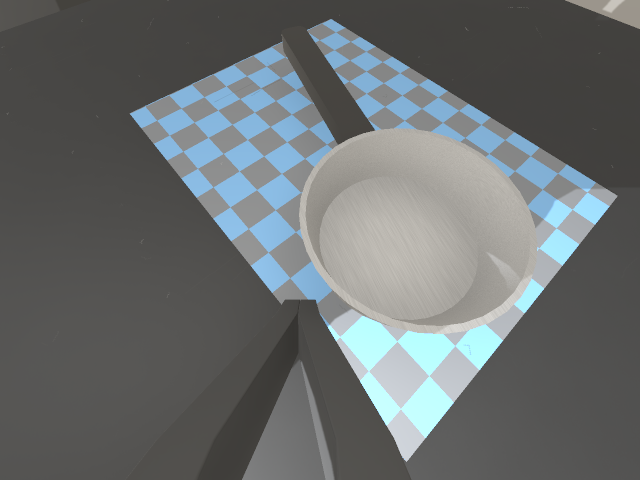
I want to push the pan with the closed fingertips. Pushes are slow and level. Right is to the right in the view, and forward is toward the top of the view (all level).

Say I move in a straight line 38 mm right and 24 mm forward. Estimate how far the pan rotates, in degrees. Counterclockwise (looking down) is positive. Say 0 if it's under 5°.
10
